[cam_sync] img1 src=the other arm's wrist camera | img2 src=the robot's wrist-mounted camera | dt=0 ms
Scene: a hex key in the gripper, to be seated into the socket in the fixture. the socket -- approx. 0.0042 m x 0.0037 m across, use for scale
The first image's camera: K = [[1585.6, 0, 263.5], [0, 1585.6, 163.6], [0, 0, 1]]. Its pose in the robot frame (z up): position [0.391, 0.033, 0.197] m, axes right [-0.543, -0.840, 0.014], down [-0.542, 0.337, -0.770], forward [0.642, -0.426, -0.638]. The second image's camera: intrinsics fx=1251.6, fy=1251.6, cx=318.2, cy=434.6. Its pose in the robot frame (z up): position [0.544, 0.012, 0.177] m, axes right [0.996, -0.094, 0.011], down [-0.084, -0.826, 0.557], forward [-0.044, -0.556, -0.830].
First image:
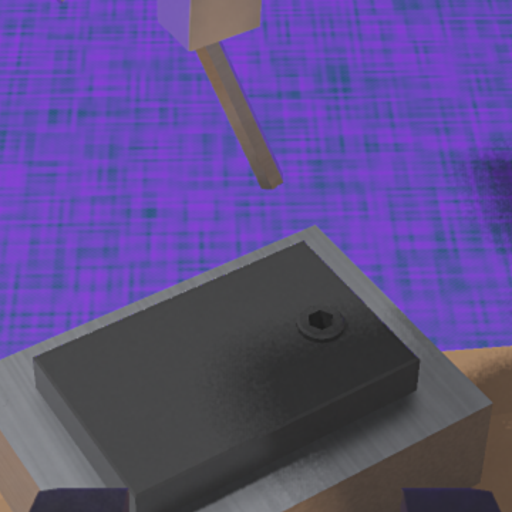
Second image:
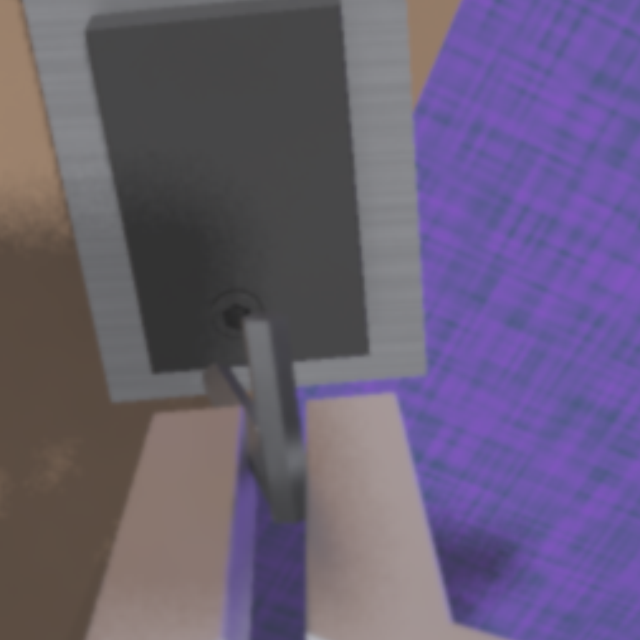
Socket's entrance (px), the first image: (321, 319)
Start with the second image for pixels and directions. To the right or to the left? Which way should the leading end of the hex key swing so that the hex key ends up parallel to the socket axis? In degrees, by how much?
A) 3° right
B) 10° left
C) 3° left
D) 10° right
D
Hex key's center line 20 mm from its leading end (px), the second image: (245, 424)
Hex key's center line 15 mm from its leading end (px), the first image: (232, 97)
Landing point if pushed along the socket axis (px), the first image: (269, 342)
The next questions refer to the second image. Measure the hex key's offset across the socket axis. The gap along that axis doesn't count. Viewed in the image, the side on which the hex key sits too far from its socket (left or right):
Left
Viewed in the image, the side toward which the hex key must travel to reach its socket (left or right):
Right
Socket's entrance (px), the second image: (237, 317)
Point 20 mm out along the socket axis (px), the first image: (326, 220)
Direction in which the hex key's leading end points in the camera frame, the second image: [-0.22, -0.26, 0.94]
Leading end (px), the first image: (272, 182)
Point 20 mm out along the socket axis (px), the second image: (230, 395)
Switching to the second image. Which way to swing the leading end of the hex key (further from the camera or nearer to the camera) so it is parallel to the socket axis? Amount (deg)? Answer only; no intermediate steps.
Nearer, 19°
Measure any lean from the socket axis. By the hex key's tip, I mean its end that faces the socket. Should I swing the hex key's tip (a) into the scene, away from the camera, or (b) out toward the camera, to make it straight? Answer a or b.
b
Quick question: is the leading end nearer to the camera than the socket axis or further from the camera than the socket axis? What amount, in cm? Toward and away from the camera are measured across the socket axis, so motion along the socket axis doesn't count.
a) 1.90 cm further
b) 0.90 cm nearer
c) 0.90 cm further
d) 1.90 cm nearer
b
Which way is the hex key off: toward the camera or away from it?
Toward the camera, 9.0 mm.
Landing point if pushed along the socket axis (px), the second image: (230, 256)
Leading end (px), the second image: (216, 378)
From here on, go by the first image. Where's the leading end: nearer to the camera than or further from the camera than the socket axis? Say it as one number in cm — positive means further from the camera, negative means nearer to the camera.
-0.51
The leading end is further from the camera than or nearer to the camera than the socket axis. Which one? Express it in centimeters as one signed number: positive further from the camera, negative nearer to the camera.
-0.51
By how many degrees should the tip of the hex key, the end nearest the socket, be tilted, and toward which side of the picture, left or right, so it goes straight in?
21° to the left
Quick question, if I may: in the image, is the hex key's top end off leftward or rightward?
It is off 21° leftward.
